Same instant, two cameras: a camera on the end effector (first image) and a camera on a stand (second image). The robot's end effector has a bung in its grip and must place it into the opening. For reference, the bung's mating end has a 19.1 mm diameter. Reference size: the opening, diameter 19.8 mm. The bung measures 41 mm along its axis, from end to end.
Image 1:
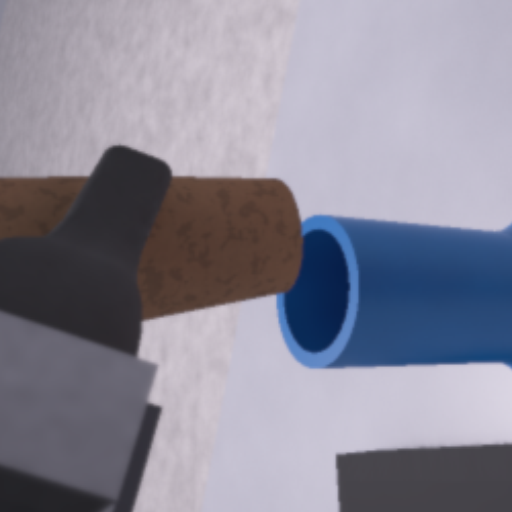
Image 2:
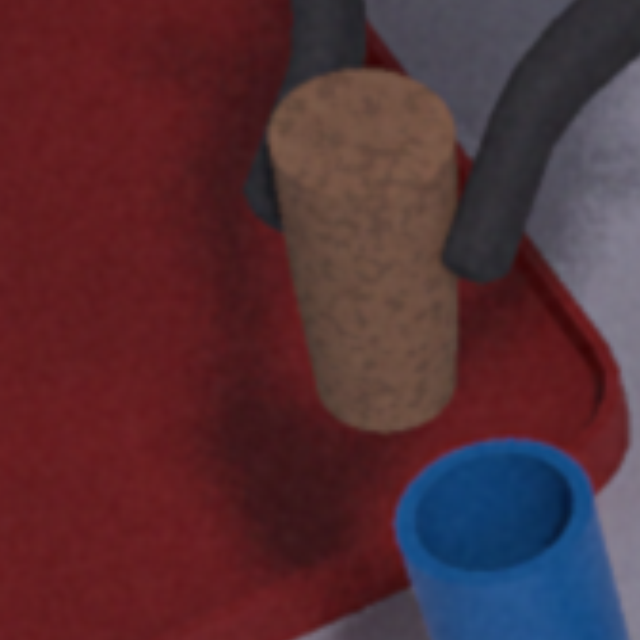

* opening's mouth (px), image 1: [314, 289]
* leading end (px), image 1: [277, 234]
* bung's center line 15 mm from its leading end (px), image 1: [178, 243]
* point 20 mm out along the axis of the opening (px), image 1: [206, 286]
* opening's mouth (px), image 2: [494, 511]
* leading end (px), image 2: [386, 379]
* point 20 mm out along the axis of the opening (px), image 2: [461, 397]
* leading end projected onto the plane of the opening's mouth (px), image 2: [413, 464]
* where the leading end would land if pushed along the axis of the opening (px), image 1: [358, 241]
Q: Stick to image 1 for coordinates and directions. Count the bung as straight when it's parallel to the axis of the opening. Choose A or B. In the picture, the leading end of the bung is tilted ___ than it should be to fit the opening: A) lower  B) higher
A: B
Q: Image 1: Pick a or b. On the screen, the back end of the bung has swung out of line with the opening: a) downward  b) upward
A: a
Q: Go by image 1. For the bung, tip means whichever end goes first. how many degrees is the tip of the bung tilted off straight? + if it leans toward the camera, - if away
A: +6.1°
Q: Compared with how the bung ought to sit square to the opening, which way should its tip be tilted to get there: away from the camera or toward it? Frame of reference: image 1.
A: Away from the camera
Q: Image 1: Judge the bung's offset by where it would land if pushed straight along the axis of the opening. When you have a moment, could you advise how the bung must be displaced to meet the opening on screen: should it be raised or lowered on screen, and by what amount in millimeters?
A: Lowered, 7.9 mm
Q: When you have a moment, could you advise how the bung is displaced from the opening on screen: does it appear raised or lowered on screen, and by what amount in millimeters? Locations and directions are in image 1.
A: Raised, 7.9 mm
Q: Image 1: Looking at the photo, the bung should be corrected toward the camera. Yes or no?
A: No
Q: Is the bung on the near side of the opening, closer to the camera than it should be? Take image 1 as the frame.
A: Yes
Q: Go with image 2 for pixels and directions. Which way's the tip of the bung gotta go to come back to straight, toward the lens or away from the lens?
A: Toward
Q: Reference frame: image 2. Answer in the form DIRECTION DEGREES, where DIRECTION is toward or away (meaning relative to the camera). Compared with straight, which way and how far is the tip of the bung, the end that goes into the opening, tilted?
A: away 6.2
